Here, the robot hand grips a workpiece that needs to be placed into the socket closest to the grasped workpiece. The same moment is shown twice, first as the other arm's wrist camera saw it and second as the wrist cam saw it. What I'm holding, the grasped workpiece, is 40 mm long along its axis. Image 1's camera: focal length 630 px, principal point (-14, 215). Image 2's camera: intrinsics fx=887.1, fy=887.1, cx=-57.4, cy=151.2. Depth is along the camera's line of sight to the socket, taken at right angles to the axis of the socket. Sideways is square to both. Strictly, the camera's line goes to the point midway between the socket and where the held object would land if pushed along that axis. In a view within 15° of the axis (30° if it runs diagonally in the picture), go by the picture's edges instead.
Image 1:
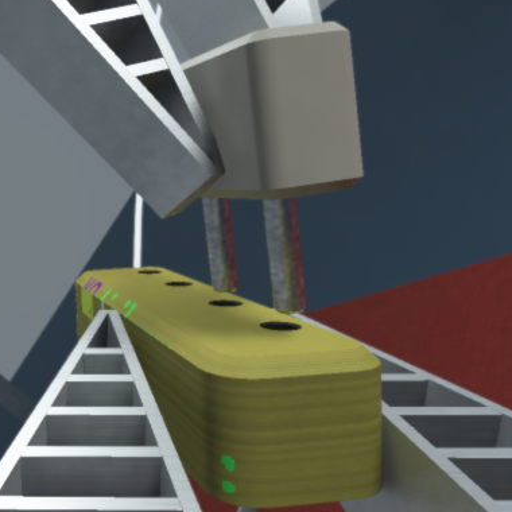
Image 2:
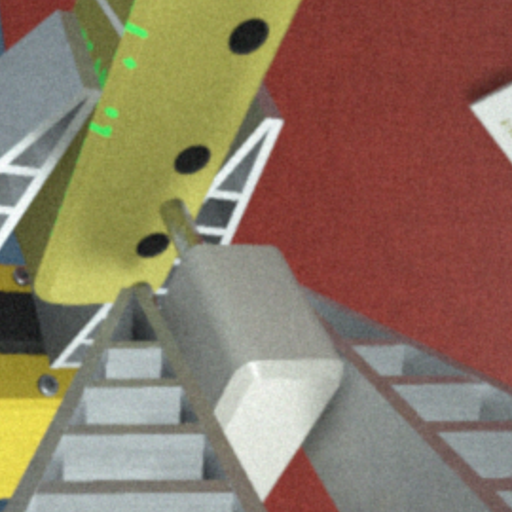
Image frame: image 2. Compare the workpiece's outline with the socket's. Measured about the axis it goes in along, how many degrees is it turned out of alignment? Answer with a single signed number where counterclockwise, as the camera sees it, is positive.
+3 degrees
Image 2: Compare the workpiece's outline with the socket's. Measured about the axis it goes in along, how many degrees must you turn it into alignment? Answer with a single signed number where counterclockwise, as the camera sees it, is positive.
-3 degrees
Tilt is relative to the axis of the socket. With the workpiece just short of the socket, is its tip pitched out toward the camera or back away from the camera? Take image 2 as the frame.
Back away from the camera
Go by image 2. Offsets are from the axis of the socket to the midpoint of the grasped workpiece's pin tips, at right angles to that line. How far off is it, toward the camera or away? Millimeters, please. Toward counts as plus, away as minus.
-3.4 mm
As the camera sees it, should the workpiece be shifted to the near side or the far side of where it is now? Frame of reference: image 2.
the near side
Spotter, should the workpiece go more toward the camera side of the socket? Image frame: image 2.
Yes
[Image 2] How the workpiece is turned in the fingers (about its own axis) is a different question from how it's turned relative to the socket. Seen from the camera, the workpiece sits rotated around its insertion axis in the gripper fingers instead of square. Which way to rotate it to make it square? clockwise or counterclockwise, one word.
counterclockwise
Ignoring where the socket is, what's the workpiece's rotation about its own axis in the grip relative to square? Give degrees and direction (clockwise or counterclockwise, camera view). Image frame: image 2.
10° clockwise
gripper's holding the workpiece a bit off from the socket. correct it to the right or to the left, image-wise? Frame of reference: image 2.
to the right
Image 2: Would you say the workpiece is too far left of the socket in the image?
Yes
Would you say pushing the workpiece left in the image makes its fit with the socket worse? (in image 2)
Yes
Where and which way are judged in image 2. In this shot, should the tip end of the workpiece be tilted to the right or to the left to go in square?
It should be tilted to the left.
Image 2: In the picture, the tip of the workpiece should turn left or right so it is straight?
left
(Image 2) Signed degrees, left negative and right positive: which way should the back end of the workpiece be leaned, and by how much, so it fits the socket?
+4°
